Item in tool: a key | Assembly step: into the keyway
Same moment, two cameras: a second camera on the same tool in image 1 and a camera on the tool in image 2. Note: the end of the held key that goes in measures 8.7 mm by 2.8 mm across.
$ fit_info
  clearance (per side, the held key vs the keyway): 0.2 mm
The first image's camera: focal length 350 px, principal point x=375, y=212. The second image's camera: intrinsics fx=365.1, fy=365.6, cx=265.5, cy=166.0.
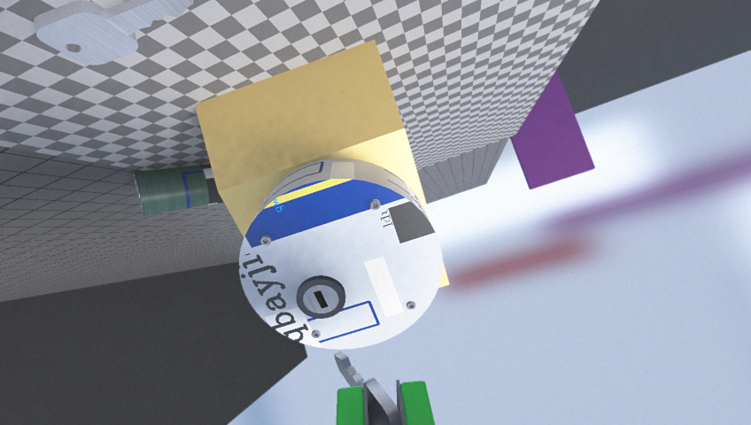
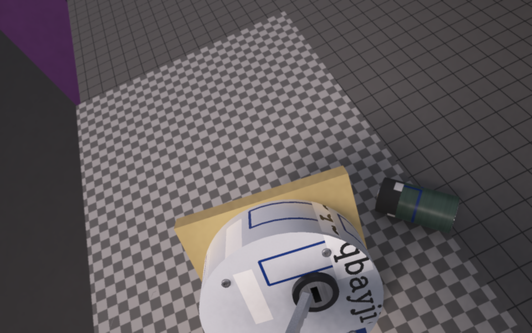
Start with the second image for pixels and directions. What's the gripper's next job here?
Swing the key's tail end 28° to the right, pivoting on its tip. Turn it 15° anticlockwise, as seen from its tail end. Move the key 2.9 mm to the right and 16.5 mm further from the camera. Then guide it straight in.
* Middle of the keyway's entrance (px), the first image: x=320, y=299
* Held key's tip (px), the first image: x=337, y=355
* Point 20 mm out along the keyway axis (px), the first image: x=317, y=334
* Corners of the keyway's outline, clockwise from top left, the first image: x=313, y=292, x=320, y=290, x=328, y=306, x=321, y=308
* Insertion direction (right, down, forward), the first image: [-0.07, -0.42, 0.91]
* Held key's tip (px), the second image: x=308, y=294
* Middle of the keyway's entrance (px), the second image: x=316, y=294
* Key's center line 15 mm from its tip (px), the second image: x=295, y=327
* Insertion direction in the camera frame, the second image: [-0.07, -0.42, 0.91]
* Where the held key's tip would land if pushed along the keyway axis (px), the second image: x=302, y=267
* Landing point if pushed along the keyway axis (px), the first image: x=338, y=327
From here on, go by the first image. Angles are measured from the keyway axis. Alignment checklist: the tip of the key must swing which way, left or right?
right
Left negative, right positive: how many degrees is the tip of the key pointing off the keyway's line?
-26°
